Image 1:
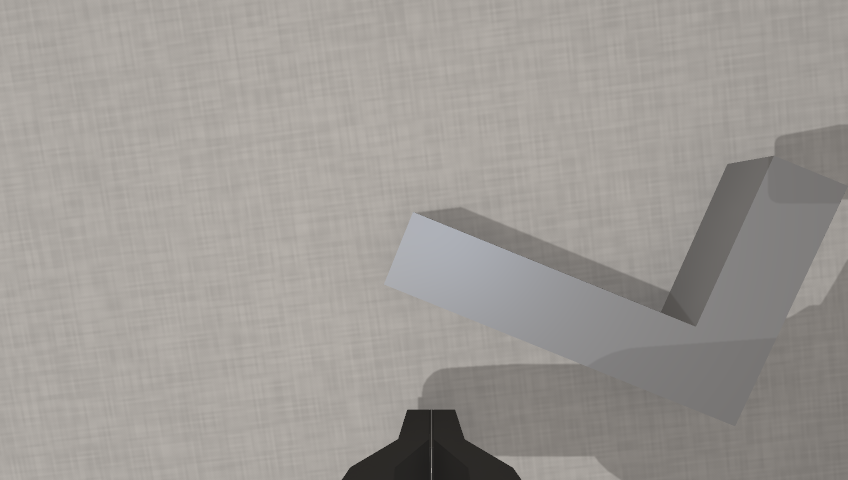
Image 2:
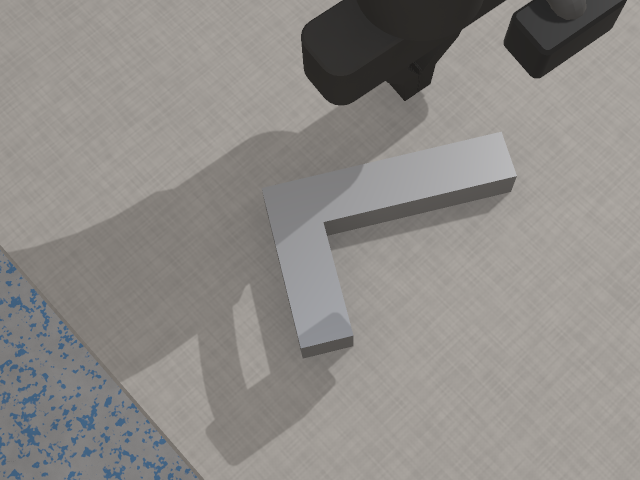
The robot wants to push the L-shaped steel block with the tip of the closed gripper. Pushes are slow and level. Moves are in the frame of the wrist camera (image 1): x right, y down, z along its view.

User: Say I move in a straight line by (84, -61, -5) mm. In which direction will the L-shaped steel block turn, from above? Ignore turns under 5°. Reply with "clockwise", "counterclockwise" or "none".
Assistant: none

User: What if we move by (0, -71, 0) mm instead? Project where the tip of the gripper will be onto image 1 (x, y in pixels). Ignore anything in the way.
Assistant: (431, 256)

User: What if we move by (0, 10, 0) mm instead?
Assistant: (431, 454)

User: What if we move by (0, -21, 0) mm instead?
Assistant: (431, 378)
